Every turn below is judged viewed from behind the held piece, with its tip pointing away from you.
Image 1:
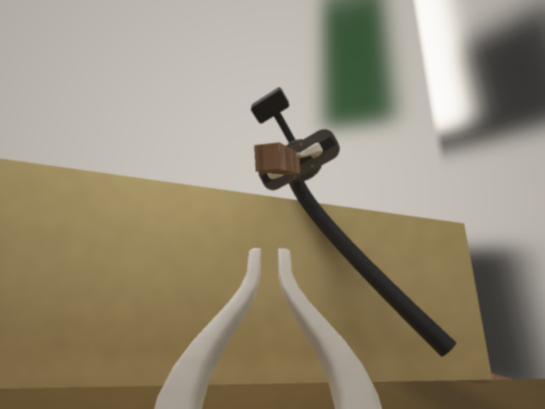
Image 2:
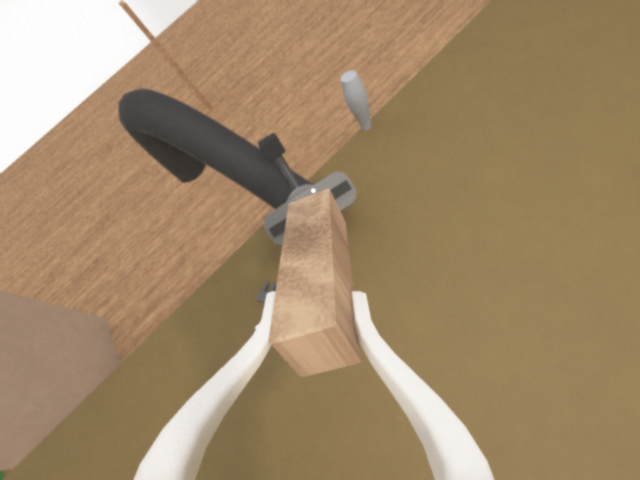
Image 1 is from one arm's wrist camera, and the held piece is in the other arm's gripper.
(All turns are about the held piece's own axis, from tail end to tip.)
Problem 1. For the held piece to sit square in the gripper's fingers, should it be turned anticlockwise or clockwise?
clockwise
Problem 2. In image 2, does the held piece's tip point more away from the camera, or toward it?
away
